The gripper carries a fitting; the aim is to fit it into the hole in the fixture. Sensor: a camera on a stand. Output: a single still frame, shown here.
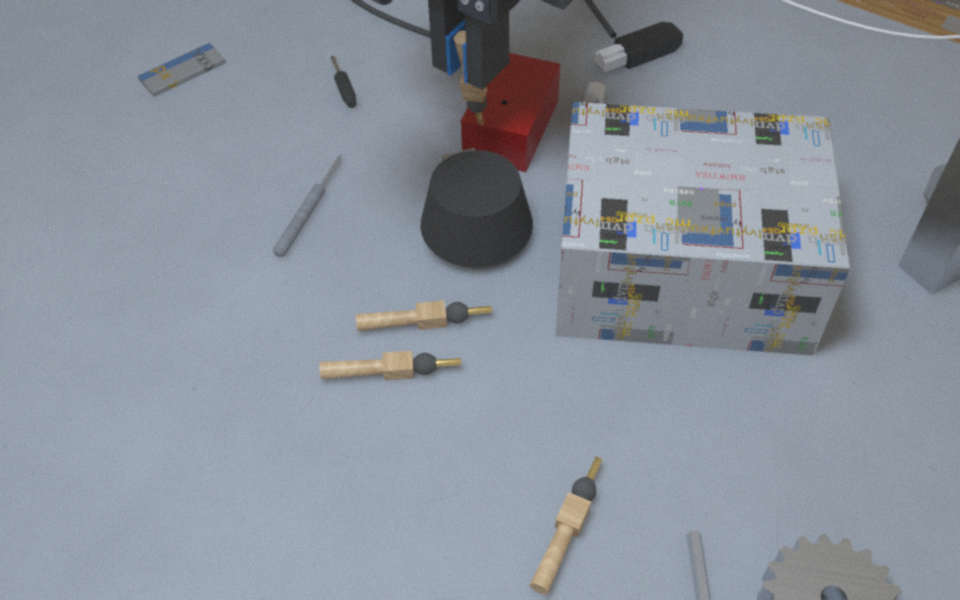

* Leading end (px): (481,122)
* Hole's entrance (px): (504,102)
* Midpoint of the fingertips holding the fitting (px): (470,66)
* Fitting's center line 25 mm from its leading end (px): (474,91)
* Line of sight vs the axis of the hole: 48.1 degrees
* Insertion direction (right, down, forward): [0.01, 0.60, 0.80]
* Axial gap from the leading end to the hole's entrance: 2 mm
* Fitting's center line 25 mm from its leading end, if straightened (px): (480,85)
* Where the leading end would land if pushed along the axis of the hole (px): (481,125)
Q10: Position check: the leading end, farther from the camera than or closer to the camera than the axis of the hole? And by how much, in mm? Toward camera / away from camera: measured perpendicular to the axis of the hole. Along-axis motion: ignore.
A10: 17 mm closer
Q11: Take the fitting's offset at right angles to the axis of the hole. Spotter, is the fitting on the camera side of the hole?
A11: Yes
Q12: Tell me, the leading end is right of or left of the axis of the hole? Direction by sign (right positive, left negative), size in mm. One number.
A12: -12
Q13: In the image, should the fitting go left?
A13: No
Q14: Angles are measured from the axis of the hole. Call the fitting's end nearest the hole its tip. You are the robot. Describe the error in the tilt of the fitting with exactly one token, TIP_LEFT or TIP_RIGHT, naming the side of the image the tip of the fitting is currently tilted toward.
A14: TIP_RIGHT
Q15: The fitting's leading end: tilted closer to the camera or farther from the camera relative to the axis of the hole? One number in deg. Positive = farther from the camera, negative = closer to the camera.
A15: 9.5
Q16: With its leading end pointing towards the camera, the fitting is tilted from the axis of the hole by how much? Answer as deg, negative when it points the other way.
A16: -9.5
